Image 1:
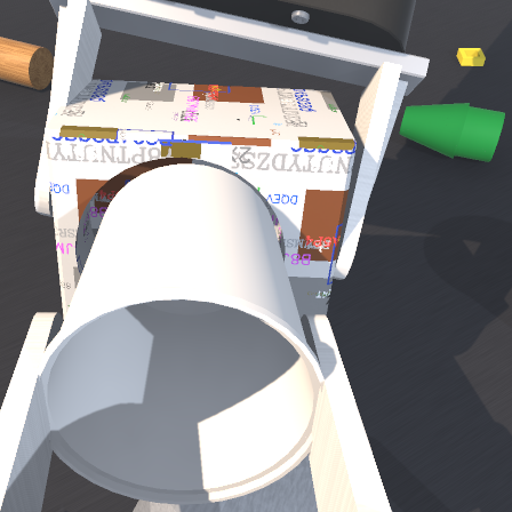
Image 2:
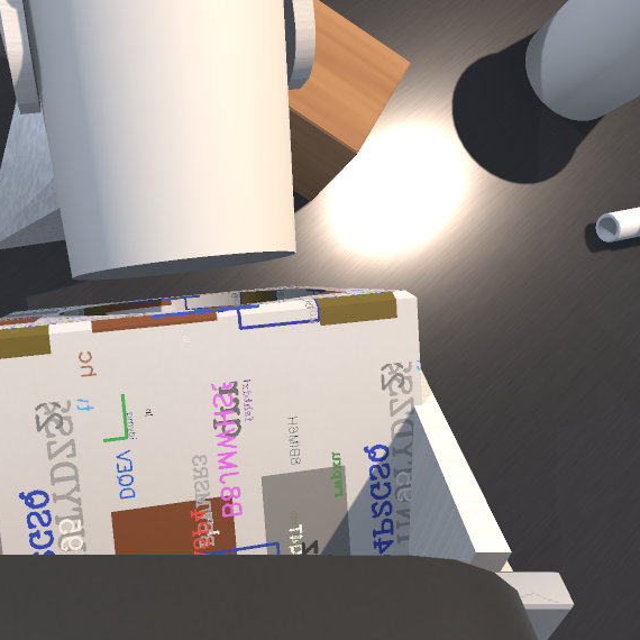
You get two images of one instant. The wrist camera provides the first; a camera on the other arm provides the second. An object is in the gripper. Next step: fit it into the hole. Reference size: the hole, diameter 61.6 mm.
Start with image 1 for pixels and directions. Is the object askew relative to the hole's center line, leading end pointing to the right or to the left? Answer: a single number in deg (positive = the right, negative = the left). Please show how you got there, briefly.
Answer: Leading end at (187, 245)
50 mm back along its center line: (182, 366)
If it were straight, that would be at (178, 356)
The difference has a component of 5.2 px to the right
At about 4.66 px/mm, that's 5.2 / 4.66 = 1.1 mm
Its tail end leans asin(1.1 / 50) = 1° that way, so its leading end points to the left
Answer: -1
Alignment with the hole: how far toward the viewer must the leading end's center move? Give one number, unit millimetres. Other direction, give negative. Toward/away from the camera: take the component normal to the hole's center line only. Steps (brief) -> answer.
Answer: Image 1: leading end at (187, 245), hole at (180, 258)
Image 2: leading end at (184, 266), hole at (192, 301)
Let g be the gap along the axis, d the offset away from image 1's camera, and s the offset to the right in image 1
s ≈ 1.8 mm
In image 1 it looks -3.7 mm out along the axis: 0.49 g + 0.87 d - 0.01 s = -3.7
In image 2 it looks 7.6 mm out along the axis: 1.0 g + 0.05 d = 7.6
Solving: g = 8.0 mm, d = -8.8 mm
Answer: -8.8
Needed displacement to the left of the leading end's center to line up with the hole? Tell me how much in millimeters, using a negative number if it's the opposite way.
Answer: 1.8
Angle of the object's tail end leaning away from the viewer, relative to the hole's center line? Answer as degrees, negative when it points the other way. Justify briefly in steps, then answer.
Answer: If it were straight, the object would be seen about 28° from end-on
It's seen about 31° from end-on
Its tail end leans 31 - 28 = 3° away from the viewer, so its leading end points toward the viewer
Answer: 3
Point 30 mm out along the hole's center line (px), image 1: (174, 315)
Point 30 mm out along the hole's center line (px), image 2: (180, 170)
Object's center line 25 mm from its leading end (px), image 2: (171, 151)
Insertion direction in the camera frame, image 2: [0.09, 0.99, 0.10]
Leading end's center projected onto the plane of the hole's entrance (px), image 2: (187, 303)
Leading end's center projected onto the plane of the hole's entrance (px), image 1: (189, 232)
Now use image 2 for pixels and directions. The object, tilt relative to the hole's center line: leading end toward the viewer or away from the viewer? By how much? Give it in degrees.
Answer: 3° toward
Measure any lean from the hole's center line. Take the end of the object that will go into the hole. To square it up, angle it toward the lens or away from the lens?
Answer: Away from the lens
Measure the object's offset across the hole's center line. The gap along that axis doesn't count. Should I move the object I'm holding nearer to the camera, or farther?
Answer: I should move it farther.
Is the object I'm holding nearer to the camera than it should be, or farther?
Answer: It's nearer than it should be.
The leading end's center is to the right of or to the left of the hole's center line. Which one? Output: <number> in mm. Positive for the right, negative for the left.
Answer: -1.1
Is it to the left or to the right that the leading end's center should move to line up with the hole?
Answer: Right
